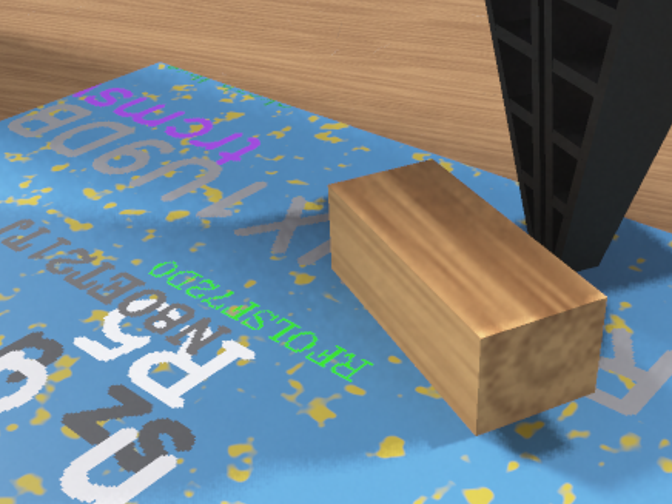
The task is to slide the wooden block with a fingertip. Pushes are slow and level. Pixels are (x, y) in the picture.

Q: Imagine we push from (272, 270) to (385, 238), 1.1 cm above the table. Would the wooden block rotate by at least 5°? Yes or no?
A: Yes
